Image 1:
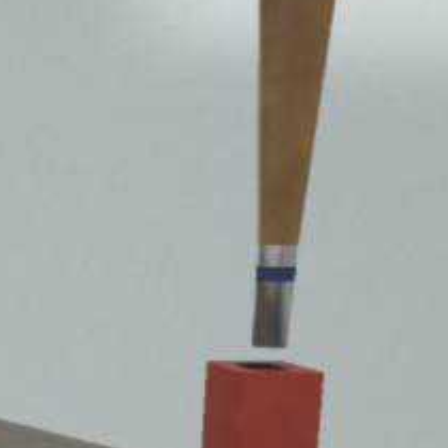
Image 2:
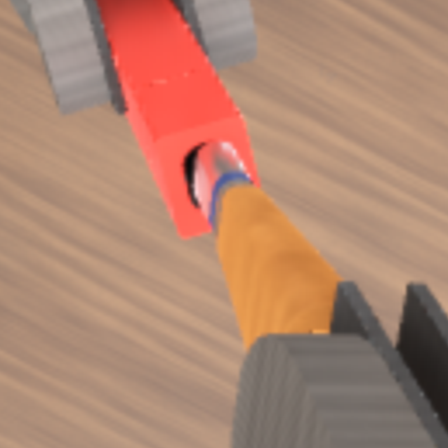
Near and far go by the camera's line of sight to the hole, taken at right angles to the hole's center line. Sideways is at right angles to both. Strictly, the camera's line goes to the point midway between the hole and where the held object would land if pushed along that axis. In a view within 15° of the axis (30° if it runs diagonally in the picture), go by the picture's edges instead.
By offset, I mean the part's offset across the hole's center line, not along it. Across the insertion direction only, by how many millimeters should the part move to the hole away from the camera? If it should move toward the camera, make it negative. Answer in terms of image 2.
+2 mm
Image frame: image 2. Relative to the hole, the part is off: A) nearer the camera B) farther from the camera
A
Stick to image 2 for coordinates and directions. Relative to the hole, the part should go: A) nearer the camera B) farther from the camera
B
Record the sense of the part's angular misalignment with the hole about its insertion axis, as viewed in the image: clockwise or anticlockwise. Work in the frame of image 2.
clockwise
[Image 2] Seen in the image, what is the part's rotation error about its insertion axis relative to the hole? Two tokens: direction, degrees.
clockwise 19
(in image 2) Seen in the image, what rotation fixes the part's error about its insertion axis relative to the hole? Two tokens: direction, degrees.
anticlockwise 19
